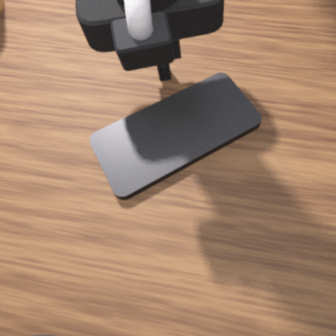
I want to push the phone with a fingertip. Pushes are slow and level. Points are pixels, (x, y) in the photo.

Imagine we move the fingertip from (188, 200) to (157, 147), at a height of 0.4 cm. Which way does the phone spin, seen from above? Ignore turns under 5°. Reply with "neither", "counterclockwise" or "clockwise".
clockwise
